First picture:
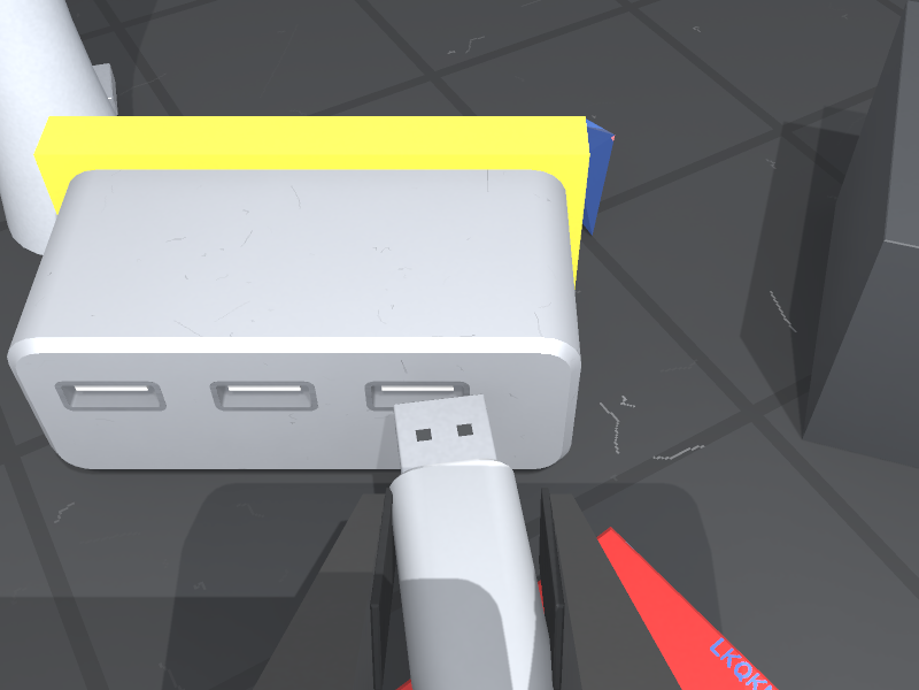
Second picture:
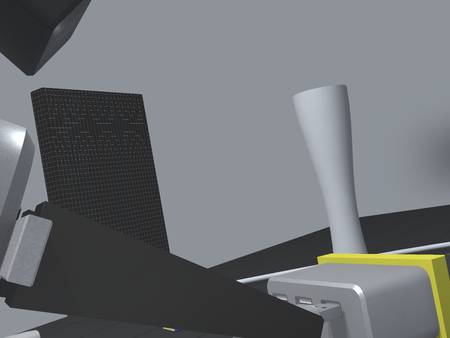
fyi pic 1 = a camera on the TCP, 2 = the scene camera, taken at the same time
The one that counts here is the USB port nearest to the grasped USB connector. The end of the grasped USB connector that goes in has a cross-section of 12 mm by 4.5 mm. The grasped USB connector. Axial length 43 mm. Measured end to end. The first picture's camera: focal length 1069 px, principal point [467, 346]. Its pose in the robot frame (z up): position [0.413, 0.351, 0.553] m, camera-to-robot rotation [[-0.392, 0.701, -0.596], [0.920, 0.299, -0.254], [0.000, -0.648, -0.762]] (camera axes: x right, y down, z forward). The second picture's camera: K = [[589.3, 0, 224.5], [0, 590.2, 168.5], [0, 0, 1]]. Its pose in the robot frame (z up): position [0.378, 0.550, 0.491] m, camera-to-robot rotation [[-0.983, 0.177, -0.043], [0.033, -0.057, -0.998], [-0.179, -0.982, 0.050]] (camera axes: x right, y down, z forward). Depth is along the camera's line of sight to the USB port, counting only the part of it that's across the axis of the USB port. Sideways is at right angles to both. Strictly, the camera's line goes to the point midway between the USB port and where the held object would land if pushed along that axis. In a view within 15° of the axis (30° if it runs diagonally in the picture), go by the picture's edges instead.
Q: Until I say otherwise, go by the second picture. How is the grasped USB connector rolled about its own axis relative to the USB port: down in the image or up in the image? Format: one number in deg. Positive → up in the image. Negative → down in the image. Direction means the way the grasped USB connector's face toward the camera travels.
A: 0.0
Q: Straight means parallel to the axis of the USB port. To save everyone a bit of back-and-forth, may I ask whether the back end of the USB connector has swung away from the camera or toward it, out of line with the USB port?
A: Toward
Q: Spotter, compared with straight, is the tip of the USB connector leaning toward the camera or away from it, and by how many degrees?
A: Away from the camera, 8.5°
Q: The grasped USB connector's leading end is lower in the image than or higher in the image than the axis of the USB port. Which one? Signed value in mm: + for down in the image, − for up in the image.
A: 0.5
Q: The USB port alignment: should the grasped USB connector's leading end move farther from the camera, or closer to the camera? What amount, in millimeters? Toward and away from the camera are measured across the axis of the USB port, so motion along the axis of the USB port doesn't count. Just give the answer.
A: farther, 2.9 mm
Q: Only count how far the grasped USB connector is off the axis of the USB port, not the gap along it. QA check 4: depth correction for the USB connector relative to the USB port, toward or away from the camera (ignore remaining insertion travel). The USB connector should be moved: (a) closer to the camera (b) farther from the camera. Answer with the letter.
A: b
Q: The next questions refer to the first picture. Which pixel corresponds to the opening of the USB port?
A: [417, 396]
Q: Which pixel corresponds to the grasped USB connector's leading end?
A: [438, 408]
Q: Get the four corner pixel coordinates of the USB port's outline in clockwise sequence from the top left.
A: [370, 385], [463, 385], [463, 407], [372, 407]
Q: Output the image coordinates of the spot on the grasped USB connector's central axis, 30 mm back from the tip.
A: [473, 613]
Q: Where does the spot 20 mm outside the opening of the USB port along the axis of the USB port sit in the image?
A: [412, 526]
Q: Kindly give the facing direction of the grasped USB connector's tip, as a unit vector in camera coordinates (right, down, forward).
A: [-0.15, -0.74, 0.66]
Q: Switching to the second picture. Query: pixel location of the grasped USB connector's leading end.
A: [330, 309]
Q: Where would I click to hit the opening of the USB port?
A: [331, 308]
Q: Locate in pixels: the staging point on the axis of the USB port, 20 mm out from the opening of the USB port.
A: [289, 320]
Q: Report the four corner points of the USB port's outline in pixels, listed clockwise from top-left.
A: [321, 301], [339, 303], [341, 315], [323, 312]
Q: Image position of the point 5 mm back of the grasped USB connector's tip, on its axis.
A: [321, 312]
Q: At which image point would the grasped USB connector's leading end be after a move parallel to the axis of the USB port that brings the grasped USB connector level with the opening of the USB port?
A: [335, 308]
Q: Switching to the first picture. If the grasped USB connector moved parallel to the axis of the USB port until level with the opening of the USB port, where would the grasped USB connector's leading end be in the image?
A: [439, 395]
